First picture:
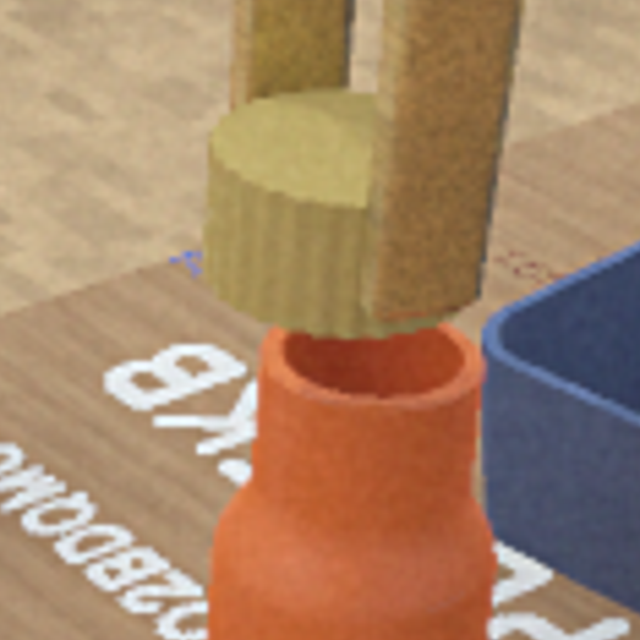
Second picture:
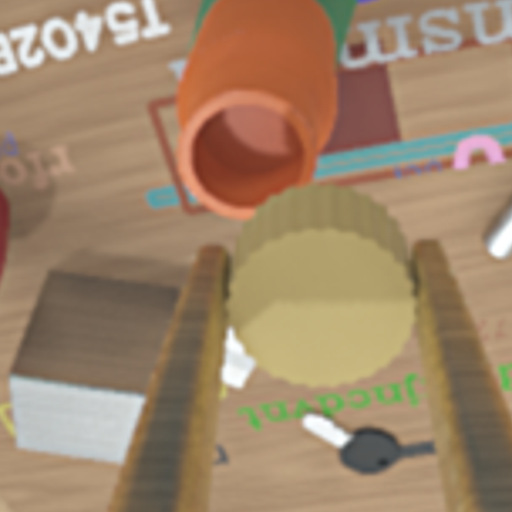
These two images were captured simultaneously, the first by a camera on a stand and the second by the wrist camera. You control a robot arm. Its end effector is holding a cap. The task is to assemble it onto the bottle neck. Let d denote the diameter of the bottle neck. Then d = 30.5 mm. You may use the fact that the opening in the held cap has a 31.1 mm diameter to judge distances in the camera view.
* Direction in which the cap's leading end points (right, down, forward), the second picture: [-0.11, -0.51, 0.85]
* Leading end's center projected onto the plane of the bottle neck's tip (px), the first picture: [327, 421]
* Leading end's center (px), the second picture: [321, 262]
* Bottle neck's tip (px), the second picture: [247, 157]
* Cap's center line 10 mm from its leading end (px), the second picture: [321, 288]
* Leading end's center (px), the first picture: [340, 274]
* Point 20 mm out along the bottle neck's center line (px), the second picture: [240, 200]
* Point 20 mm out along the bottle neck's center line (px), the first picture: [384, 221]
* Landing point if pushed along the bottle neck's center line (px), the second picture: [320, 212]

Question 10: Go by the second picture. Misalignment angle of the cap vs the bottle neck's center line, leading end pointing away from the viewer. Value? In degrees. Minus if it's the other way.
0
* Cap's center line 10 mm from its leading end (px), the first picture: [346, 203]
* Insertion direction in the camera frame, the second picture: [-0.11, -0.51, 0.85]

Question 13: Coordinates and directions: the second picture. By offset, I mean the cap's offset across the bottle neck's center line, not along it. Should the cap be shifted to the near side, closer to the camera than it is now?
Yes

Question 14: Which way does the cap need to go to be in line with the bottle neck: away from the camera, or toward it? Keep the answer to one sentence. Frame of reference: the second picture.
It needs to go toward the camera.
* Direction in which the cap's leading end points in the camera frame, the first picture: [-0.11, 0.92, 0.38]
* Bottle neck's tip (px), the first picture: [372, 353]

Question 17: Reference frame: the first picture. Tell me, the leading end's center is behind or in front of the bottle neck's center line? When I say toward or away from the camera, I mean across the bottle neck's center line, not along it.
In front
